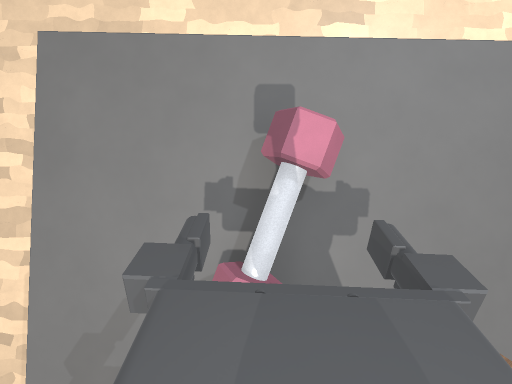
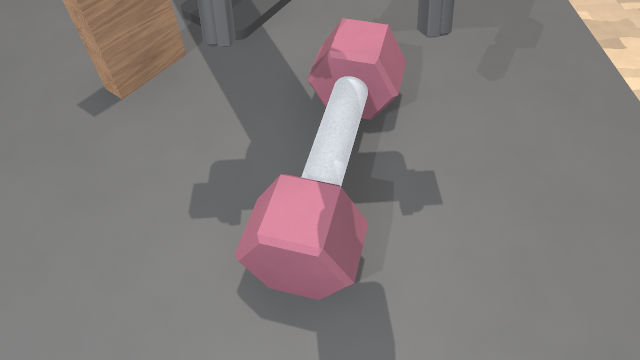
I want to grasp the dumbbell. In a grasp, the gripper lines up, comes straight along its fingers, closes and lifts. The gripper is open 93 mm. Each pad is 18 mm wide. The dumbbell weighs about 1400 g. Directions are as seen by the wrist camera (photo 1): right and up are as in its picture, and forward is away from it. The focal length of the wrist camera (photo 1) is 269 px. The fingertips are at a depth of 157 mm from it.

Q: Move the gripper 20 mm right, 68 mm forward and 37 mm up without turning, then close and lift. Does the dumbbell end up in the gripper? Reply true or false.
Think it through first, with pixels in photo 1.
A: Open fingertips: (247, 173) and (358, 177)
Their height above the table: 39 mm
Way in: clear.
The fingers overlap it by 11 mm from their tips.
They meet a corner or a slope.
That's too steep for friction to hold.
Answer: false
